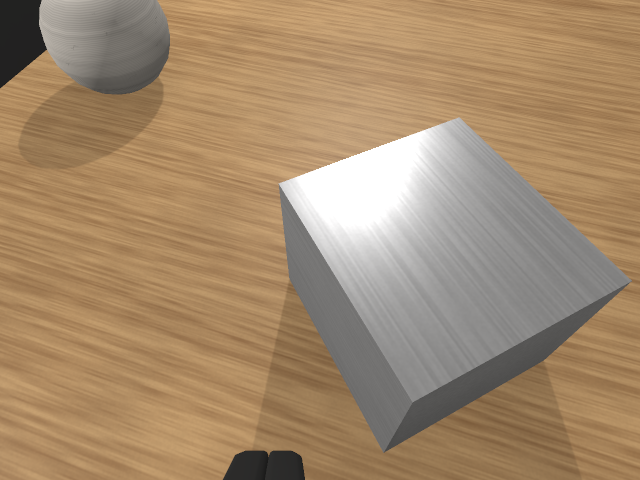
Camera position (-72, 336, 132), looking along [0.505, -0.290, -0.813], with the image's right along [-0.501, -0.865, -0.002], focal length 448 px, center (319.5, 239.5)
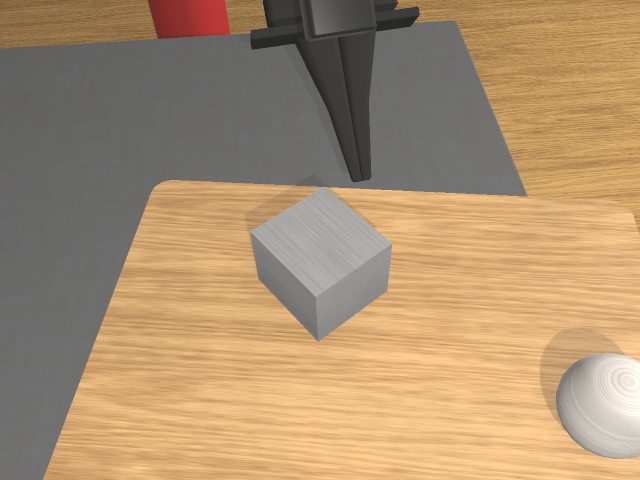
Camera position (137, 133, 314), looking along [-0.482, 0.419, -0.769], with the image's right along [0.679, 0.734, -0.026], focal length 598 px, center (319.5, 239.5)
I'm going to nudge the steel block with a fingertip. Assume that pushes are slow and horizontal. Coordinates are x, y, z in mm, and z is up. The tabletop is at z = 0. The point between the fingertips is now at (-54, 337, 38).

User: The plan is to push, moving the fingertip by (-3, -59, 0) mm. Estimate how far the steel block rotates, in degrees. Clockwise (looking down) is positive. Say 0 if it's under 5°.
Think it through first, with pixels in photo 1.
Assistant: The push goes from (268, 459) to (509, 326).
In photo 1, it goes mostly right.
The center of mass is at (422, 279). Projected to the push's height, it's at (433, 250).
The push's line passes below the center of mass.
Pushing right, below the center of mass, turns it counterclockwise.
Answer: -38

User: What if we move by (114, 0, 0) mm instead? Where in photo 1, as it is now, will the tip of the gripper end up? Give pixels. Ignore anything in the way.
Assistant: (110, 121)
